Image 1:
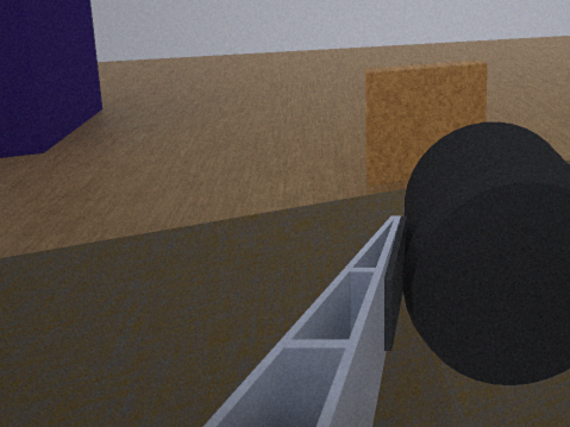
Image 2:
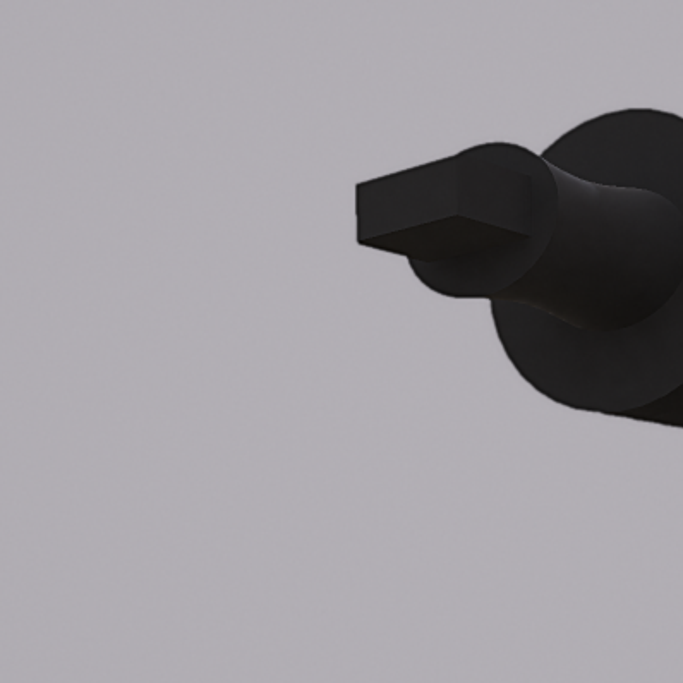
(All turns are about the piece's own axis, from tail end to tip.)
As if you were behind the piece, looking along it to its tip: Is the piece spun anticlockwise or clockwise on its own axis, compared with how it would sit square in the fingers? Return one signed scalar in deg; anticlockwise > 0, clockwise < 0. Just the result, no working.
+5
